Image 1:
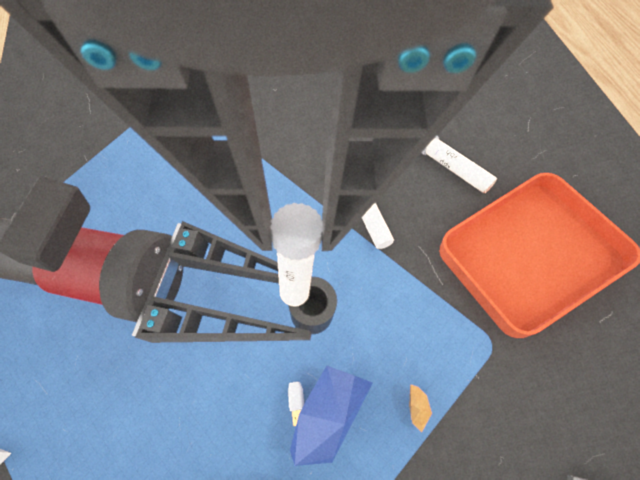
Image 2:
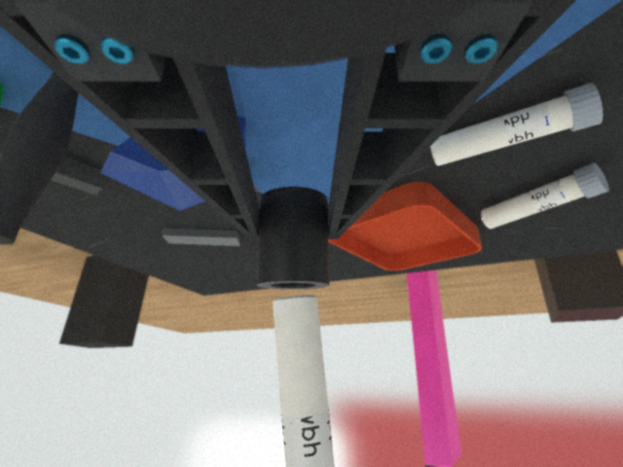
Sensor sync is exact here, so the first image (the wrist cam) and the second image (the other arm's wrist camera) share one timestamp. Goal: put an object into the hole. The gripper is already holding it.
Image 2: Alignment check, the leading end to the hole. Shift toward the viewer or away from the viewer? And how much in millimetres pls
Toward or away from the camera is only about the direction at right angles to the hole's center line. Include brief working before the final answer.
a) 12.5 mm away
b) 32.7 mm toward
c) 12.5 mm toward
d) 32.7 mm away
Image 2: leading end at (294, 297), hole at (293, 285)
Image 1: leading end at (294, 292), hole at (312, 300)
Let g be the gap along the axis, d the offset away from image 2's camera, and s the offset to the right in image 2
s ≈ 0.6 mm
In image 2 it looks 4.7 mm out along the axis: 0.99 g + 0.12 d = 4.7
In image 1 it looks -12.1 mm across the axis (right is positive): 0.98 d + 0.18 s = -12.1
Solving: g = 6.3 mm, d = -12.5 mm
So: a
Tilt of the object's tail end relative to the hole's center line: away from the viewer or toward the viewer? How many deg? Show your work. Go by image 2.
Leading end at (294, 297)
50 mm back along its center line: (306, 429)
If it were straight, that would be at (293, 430)
The difference has a component of 0.6 px away from the viewer
At about 0.72 px/mm, that's 0.6 / 0.72 = 0.8 mm
Its tail end leans asin(0.8 / 50) = 1° that way, so its leading end points toward the viewer
So: Away, 1 degree
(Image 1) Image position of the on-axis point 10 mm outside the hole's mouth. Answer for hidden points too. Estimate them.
(312, 296)
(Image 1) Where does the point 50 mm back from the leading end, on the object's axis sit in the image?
(295, 260)
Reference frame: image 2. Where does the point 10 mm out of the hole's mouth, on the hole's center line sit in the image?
(293, 308)
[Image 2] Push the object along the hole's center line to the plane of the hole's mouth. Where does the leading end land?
(294, 282)
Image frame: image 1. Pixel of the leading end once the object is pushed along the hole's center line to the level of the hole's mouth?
(294, 294)
